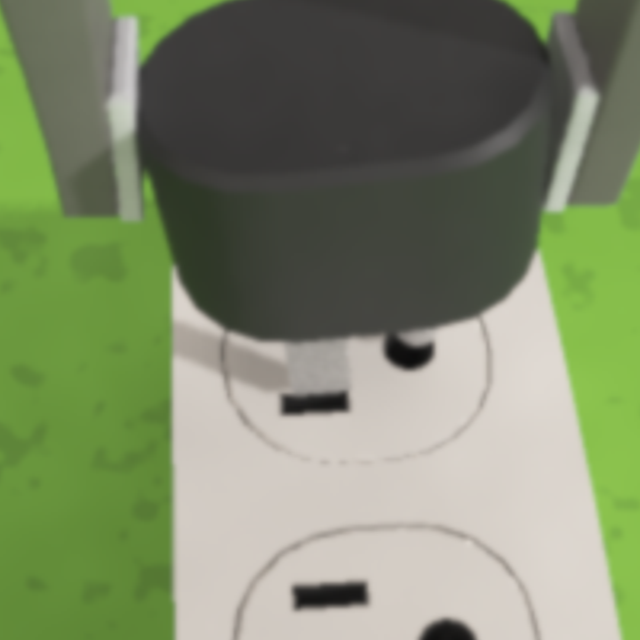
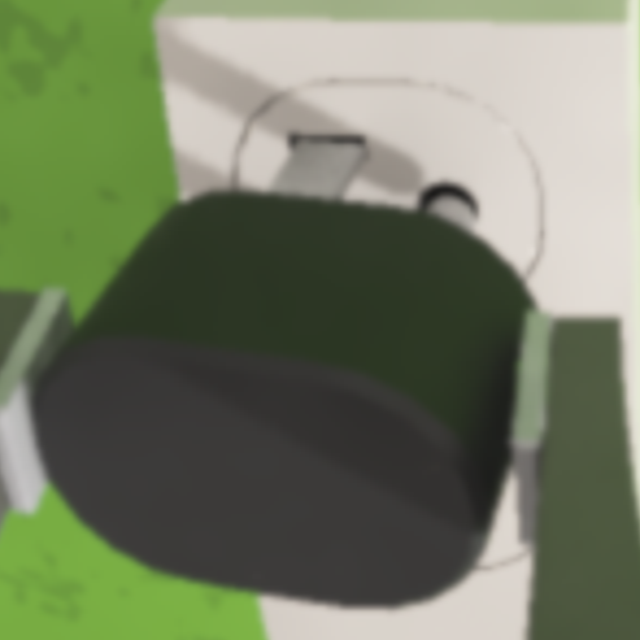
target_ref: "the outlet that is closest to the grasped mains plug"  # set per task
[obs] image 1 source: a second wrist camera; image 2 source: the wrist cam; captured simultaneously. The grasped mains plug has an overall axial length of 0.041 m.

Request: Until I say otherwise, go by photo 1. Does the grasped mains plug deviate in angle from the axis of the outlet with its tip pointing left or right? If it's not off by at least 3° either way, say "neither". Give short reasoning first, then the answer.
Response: Tip at [364, 335]
30 mm back along its center line: [347, 152]
If it were straight, that would be at [381, 153]
The difference has a component of 33.6 px left
At about 11.01 px/mm, that's 33.6 / 11.01 = 3.1 mm
Its rear end leans asin(3.1 / 30) = 6° that way, so its tip points right
So: right
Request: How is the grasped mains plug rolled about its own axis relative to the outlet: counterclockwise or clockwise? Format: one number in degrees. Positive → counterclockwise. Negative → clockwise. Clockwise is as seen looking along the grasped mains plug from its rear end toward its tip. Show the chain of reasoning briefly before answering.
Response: Across its tip, its midline runs from [290, 342] to [438, 327]
Matched to the outlet, that would run from [291, 343] to [438, 326]
So it's rolled about 1° clockwise
So: -1
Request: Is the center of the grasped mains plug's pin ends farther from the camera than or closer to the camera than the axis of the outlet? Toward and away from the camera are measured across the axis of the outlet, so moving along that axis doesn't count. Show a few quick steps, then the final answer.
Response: Photo 1: tip at [364, 335], outlet at [356, 351]
Photo 2: tip at [391, 211], outlet at [386, 206]
Let g be the gap along the axis, d the offset away from photo 1's camera, and s the offset to the right in photo 1
s ≈ 0.7 mm
In photo 1 it looks 1.8 mm out along the axis: 0.54 g + 0.84 d = 1.8
In photo 2 it looks 0.3 mm out along the axis: 0.56 g - 0.82 d - 0.14 s = 0.3
Solving: g = 2.0 mm, d = 0.9 mm
So: farther
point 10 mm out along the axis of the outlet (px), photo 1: [361, 300]
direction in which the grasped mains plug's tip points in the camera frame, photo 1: [0.14, 0.67, 0.73]
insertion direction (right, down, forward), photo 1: [0.04, 0.66, 0.75]
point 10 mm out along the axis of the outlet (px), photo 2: [367, 265]
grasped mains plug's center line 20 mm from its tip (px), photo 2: [327, 332]
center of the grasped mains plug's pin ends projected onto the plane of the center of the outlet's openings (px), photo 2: [394, 200]
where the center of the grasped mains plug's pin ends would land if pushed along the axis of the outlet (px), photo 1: [363, 345]
